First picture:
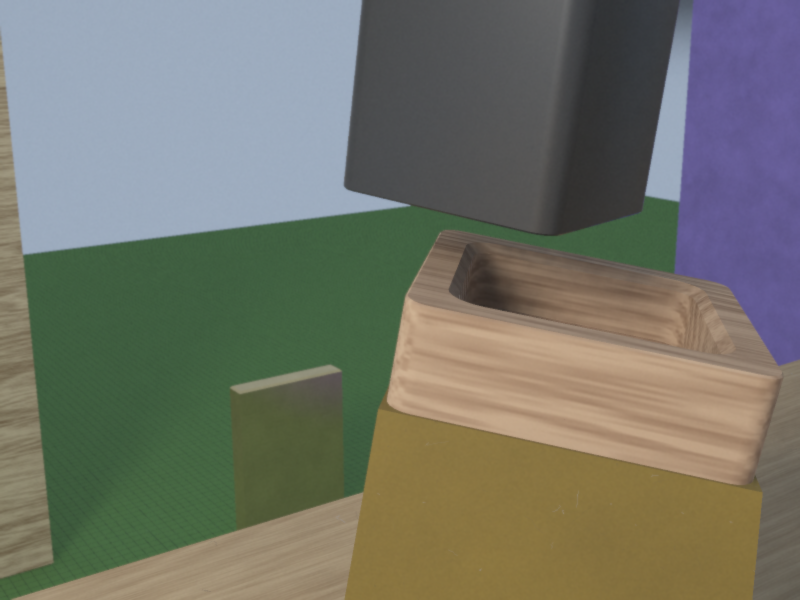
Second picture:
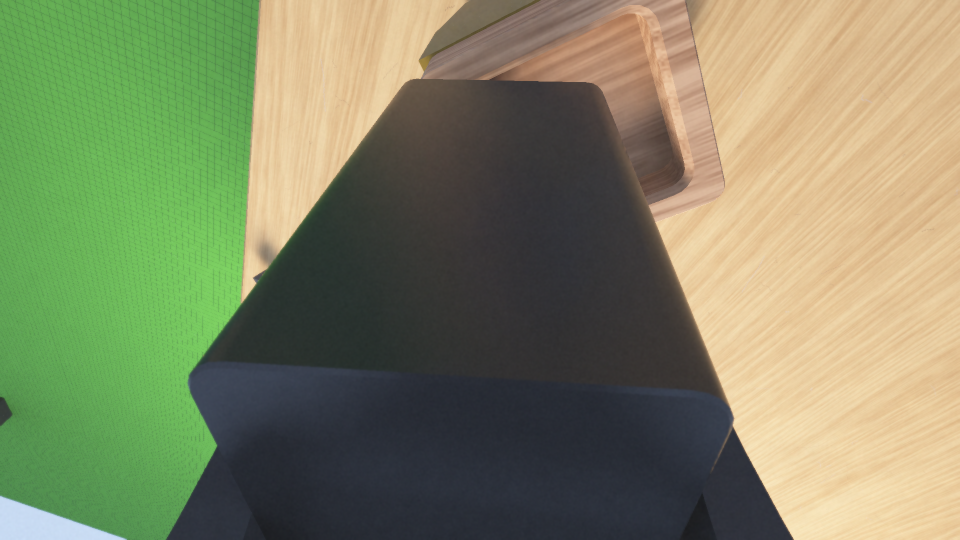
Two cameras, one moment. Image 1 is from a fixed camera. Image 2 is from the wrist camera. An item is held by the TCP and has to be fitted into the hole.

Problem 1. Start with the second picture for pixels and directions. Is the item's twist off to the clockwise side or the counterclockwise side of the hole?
clockwise

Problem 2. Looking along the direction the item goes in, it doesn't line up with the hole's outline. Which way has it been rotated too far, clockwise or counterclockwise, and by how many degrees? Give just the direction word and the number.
clockwise 25

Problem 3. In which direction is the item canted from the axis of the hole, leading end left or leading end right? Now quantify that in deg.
right, 3°

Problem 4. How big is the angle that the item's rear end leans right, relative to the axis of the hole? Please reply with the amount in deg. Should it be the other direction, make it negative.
-3
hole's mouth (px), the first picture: (587, 291)
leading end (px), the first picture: (496, 199)
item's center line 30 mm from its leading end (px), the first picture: (517, 51)
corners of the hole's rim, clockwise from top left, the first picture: (476, 242), (694, 285), (729, 354), (456, 298)
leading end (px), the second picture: (498, 176)
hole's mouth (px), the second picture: (579, 141)
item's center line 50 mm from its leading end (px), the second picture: (484, 299)
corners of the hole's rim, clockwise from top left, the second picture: (457, 96), (645, 5), (690, 182), (529, 243)
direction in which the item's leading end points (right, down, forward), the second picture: [0.08, -0.58, 0.81]
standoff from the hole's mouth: 13.8 mm
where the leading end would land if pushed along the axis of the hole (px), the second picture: (498, 156)
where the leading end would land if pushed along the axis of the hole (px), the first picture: (483, 264)

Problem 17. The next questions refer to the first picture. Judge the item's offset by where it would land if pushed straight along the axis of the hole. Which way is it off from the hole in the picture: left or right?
Left
